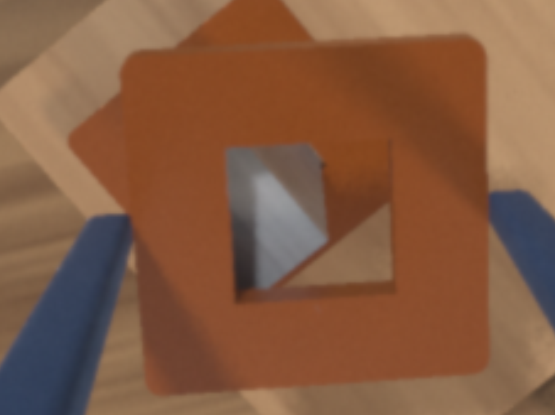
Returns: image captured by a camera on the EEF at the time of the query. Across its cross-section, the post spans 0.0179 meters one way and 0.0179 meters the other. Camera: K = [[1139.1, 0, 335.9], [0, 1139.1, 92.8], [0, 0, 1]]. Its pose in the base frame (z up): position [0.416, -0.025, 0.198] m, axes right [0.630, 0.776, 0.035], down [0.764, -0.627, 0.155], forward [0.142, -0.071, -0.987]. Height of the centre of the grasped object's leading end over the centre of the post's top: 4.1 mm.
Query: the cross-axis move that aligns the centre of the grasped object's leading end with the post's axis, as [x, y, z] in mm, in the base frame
[-3.6, -10.4, 0.0]

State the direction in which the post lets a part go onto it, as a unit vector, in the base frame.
[0.00, 0.00, -1.00]

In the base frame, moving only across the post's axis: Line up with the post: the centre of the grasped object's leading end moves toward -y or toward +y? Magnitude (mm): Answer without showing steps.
-y, 10.4 mm

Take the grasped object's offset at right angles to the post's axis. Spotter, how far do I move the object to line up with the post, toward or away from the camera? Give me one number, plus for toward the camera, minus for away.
-4.7 mm

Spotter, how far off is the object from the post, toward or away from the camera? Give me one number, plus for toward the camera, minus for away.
+4.7 mm

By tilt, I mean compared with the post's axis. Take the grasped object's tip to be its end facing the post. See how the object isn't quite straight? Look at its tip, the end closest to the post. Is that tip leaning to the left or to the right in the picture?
Left

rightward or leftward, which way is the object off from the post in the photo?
rightward

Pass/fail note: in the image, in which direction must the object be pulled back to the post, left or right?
Left

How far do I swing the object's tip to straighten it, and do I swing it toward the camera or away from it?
4°, away from the camera

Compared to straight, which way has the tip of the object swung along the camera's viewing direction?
Toward the camera
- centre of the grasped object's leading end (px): (310, 210)
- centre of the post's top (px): (228, 231)
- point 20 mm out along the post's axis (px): (217, 281)
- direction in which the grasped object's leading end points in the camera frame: [-0.07, -0.23, 0.97]
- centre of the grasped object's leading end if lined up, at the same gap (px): (226, 240)
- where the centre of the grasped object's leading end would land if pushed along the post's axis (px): (310, 202)
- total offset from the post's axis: 11.0 mm
